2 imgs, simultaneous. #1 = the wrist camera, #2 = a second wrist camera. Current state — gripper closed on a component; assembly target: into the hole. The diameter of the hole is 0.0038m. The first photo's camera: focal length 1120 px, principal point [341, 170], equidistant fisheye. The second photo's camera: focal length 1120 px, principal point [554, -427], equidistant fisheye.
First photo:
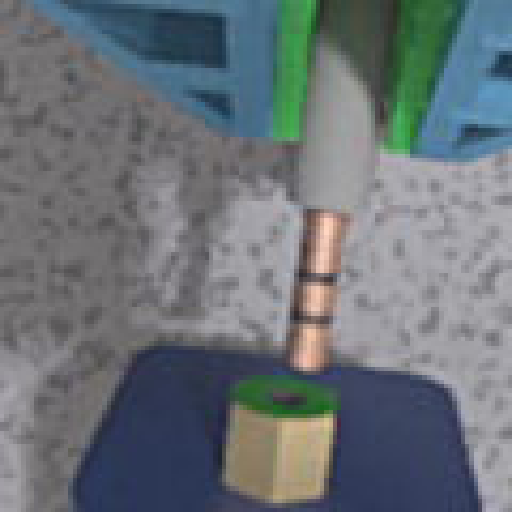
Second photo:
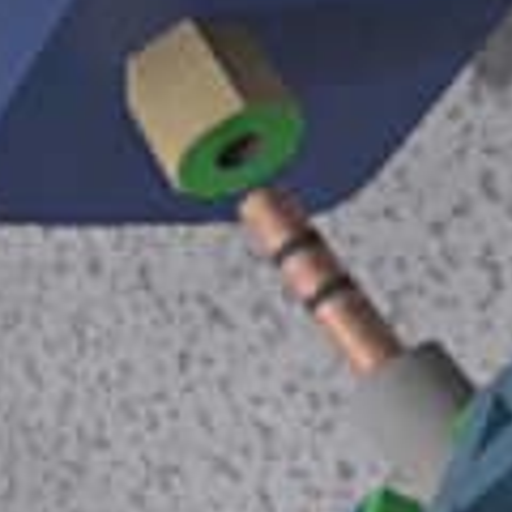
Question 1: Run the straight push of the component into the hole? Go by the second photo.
No. Swing the component's tail end 3° toward the viewer, pivoting on its tip. Move the component 0.5 mm to the right and 1.3 mm toward the viewer. Then slide it straight in.
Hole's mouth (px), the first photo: [284, 398]
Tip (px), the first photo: [302, 367]
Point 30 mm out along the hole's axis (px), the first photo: [329, 38]
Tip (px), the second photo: [258, 194]
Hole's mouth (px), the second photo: [240, 151]
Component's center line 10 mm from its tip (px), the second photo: [350, 320]
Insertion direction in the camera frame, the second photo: [-0.62, -0.45, 0.64]
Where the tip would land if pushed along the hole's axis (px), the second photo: [238, 163]
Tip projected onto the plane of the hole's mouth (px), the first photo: [298, 396]
